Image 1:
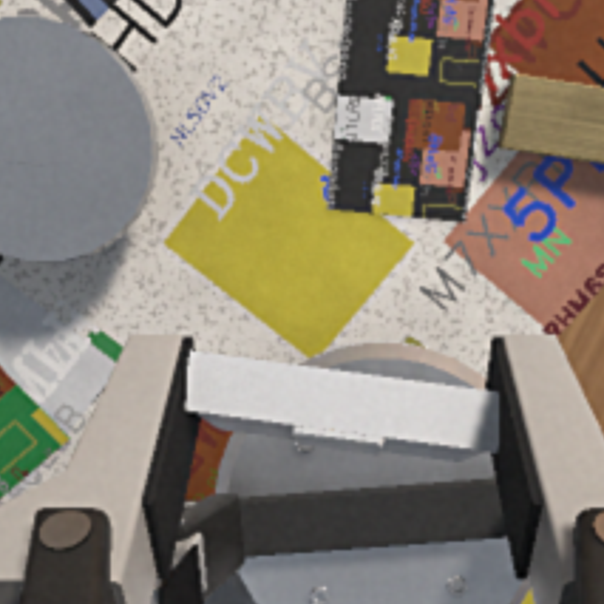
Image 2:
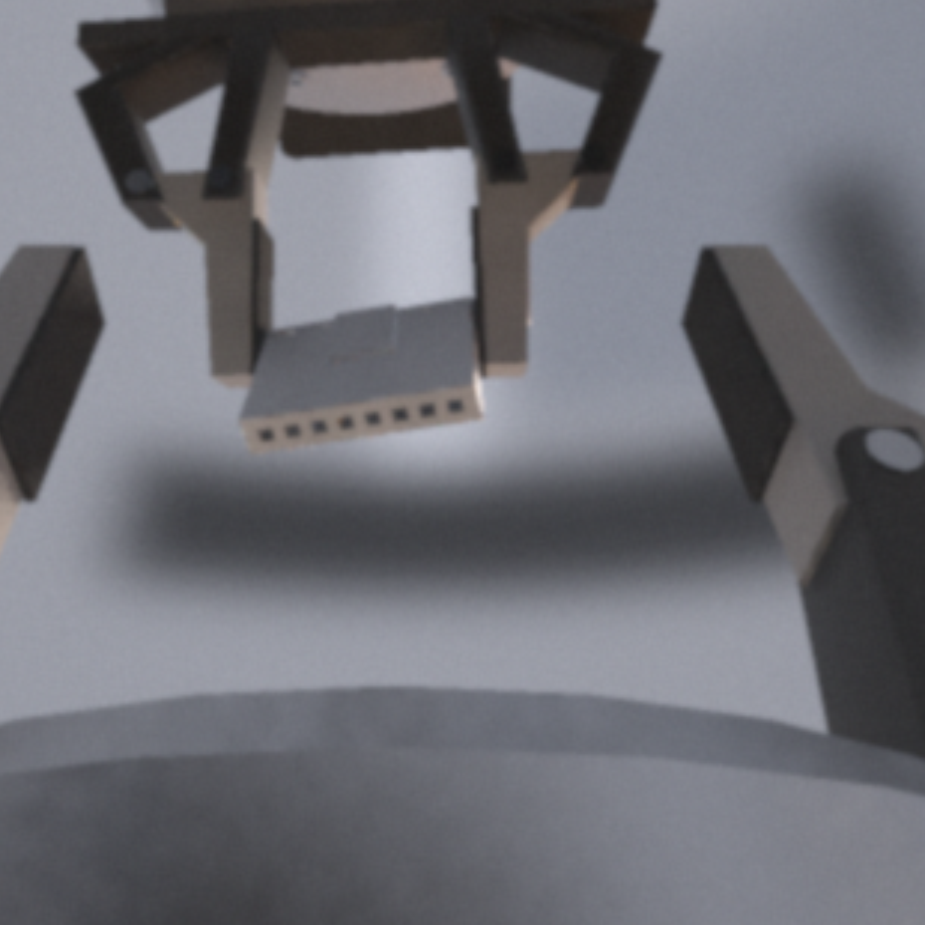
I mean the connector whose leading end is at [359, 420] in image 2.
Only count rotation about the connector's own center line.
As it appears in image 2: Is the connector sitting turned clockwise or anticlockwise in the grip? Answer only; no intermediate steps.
Anticlockwise
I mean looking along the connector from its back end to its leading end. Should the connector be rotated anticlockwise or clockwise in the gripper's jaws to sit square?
Anticlockwise
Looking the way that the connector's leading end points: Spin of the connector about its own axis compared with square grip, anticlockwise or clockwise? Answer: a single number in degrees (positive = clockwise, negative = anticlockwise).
+8
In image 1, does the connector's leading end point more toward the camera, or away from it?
Away
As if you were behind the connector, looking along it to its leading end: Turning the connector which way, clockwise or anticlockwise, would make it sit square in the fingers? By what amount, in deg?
8° anticlockwise
